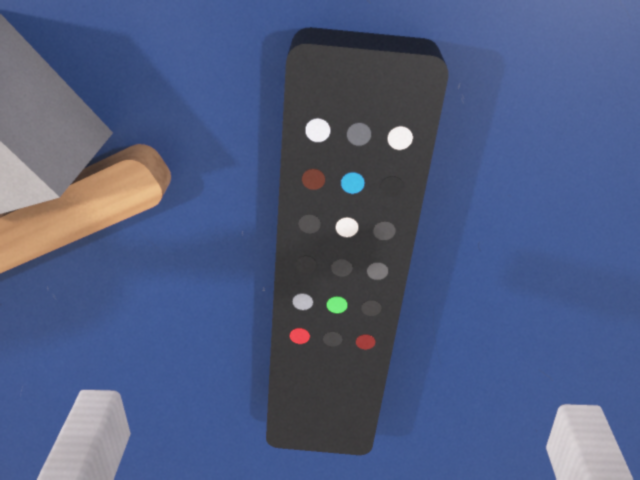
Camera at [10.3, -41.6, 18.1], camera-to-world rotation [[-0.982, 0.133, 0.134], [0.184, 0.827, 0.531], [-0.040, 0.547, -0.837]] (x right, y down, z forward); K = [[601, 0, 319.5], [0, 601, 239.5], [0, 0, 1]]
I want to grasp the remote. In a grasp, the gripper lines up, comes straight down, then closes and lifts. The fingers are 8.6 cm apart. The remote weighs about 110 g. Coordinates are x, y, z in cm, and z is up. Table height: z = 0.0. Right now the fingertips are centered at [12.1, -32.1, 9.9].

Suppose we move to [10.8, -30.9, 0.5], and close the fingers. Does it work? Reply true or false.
true

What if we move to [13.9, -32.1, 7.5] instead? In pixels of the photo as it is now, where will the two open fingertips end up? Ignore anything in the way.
[86, 342] and [443, 352]

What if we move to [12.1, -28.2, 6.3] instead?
[212, 404] and [512, 413]

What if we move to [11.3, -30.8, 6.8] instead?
[210, 348] and [549, 357]

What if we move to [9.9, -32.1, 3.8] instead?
[266, 236] and [572, 243]
